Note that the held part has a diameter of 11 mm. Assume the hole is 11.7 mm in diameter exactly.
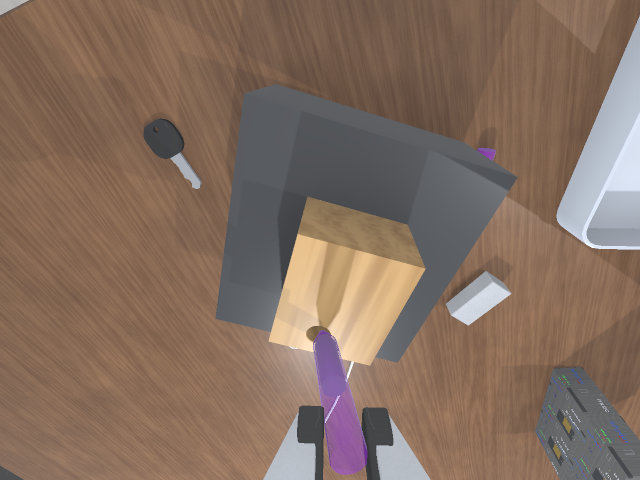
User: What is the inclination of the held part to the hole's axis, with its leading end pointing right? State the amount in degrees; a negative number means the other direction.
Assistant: -9

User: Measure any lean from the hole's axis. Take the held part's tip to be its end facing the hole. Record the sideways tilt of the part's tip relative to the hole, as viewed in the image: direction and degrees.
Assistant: Left, 9°

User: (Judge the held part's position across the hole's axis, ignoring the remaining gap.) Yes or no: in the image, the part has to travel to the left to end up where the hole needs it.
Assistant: Yes

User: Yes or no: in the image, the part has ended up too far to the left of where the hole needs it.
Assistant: No

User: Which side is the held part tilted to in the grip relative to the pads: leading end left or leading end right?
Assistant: left

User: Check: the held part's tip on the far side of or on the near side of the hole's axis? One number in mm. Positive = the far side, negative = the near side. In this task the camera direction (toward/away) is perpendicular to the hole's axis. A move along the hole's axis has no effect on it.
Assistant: -3

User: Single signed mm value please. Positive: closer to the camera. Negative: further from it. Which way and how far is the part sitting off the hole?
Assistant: 3

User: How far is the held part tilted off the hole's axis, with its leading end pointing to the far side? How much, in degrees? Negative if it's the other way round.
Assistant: 16

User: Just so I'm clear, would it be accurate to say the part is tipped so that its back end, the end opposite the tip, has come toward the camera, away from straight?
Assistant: Yes

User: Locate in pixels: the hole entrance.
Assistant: x=318, y=334

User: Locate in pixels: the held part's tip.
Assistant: x=322, y=332

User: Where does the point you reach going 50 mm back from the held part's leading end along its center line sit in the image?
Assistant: x=340, y=419

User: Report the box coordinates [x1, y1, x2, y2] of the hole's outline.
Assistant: [306, 326, 330, 343]

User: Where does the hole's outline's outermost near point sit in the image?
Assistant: x=319, y=326

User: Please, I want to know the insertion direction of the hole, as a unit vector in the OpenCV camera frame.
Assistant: [0.06, -0.51, 0.86]

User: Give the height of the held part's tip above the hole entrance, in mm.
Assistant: 1 mm

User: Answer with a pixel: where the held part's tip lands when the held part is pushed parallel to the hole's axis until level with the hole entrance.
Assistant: x=322, y=331
